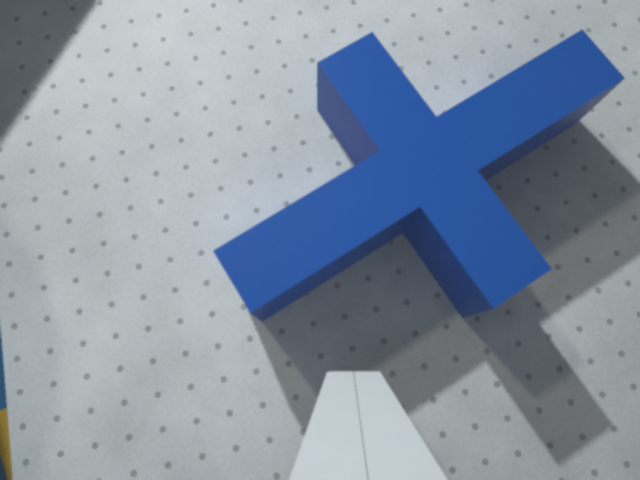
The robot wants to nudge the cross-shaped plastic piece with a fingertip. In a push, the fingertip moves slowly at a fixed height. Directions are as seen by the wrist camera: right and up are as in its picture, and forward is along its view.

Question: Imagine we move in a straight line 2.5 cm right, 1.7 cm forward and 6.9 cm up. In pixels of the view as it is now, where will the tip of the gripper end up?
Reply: (429, 144)

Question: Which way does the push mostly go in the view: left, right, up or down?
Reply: up

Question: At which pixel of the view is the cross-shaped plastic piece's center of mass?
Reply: (418, 178)

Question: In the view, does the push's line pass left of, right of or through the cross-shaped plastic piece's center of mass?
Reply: Through it

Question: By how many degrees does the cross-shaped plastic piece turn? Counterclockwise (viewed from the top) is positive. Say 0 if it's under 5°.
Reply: 0

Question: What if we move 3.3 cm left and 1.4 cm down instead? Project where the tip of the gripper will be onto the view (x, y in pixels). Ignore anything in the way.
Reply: (233, 429)

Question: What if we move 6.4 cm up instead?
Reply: (352, 152)
